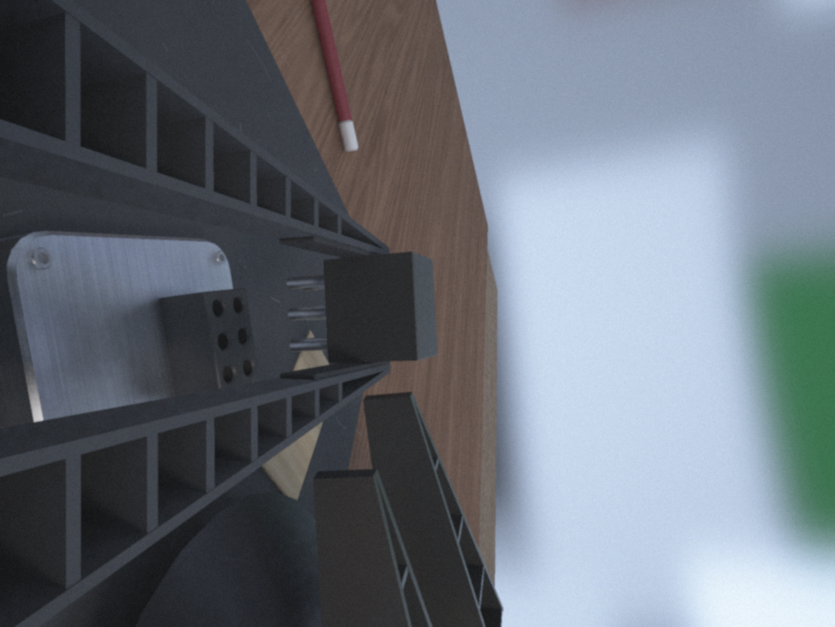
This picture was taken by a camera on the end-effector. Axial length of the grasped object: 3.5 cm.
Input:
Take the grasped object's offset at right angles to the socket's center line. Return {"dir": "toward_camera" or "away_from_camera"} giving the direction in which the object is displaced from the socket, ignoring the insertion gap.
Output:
{"dir": "away_from_camera"}
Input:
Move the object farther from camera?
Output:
No
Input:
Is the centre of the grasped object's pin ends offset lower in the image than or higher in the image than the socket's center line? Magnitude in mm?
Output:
Higher, 4.3 mm
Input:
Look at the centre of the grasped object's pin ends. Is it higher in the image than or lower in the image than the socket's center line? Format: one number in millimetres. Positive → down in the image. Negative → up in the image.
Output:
-4.3
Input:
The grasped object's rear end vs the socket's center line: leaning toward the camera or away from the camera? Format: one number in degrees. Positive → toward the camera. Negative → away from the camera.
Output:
1
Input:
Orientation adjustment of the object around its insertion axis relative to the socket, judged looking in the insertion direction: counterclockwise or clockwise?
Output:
counterclockwise
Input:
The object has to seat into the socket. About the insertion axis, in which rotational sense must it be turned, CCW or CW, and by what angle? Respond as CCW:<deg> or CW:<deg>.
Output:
CCW:6
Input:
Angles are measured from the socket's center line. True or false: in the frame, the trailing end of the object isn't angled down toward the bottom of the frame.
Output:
False
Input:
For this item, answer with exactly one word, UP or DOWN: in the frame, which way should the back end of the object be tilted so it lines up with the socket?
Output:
UP
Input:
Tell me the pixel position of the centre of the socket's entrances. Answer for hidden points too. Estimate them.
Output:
(234, 338)
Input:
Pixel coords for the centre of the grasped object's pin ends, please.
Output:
(299, 314)
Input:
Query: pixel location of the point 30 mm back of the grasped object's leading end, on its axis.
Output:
(407, 307)
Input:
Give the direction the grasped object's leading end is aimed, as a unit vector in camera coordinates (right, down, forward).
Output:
[-0.95, 0.06, 0.30]
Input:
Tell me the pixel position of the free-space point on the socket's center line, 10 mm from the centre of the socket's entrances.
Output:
(270, 334)
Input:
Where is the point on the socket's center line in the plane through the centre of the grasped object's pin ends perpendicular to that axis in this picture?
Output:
(274, 334)
